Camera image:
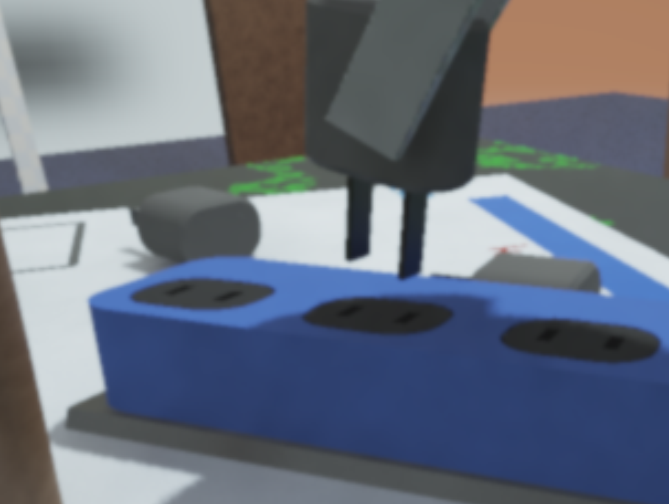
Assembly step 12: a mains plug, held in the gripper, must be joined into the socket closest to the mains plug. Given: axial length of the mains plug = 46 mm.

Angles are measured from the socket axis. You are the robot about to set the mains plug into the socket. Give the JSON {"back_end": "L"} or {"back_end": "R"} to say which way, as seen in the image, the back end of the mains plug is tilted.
{"back_end": "R"}

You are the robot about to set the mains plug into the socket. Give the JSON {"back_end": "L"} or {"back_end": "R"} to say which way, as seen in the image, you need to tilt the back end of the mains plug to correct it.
{"back_end": "L"}

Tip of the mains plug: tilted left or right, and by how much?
Left by 6°

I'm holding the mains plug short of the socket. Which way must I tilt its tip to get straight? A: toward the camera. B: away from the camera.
A

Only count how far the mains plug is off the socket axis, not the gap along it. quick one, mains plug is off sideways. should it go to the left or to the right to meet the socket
to the left

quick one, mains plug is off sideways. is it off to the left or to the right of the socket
to the right

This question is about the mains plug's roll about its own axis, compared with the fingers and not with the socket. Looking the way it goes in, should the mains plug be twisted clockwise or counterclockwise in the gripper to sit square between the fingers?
It should be twisted counterclockwise in the gripper.

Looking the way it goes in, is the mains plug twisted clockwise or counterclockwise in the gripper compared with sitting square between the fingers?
It's twisted clockwise in the gripper.

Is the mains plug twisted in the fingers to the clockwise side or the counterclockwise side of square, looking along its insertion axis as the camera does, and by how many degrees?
the clockwise side, 28 degrees

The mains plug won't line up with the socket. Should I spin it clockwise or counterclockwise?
Spin it 11° counterclockwise.
